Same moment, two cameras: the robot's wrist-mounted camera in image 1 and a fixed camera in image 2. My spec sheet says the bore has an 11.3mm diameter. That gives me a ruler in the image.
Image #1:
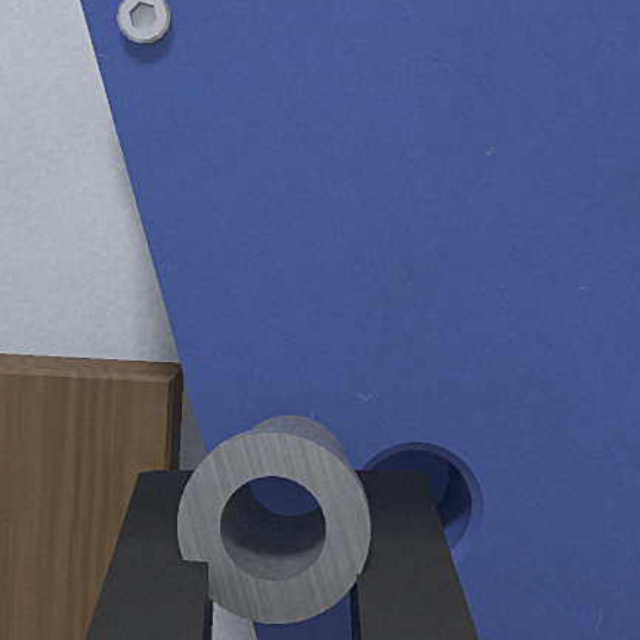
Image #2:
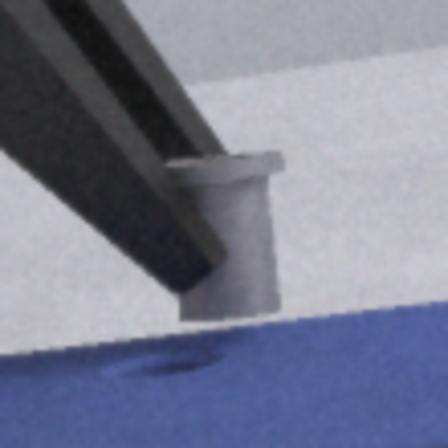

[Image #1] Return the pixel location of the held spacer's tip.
x=290, y=473

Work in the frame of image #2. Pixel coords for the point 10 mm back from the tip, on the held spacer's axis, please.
x=221, y=223

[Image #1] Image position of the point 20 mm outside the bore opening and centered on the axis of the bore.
x=451, y=585

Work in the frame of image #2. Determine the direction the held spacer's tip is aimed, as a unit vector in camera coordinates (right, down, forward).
[0.11, 0.99, 0.10]

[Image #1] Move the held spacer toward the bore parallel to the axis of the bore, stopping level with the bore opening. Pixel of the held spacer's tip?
x=290, y=466

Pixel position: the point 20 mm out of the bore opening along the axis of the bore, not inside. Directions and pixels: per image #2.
x=139, y=179

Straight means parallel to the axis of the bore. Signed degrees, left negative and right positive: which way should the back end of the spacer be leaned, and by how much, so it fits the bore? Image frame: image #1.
+4.8°

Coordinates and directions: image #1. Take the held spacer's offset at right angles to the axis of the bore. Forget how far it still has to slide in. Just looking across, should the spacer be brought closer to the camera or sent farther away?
farther away

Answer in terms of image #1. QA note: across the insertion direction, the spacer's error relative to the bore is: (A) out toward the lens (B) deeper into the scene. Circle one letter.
A

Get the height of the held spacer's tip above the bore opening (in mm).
2.5

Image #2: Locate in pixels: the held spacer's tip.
x=230, y=315

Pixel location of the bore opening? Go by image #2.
x=163, y=364

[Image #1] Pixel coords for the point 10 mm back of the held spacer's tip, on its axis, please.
x=280, y=503

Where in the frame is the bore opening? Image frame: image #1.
x=415, y=509

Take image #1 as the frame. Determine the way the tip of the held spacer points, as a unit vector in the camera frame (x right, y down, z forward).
[0.09, -0.05, 0.99]

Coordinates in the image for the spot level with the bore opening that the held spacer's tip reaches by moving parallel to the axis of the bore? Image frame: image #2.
x=233, y=338

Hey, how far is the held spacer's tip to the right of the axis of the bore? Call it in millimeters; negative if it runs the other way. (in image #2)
+7.8

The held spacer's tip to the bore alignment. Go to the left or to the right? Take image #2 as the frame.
left
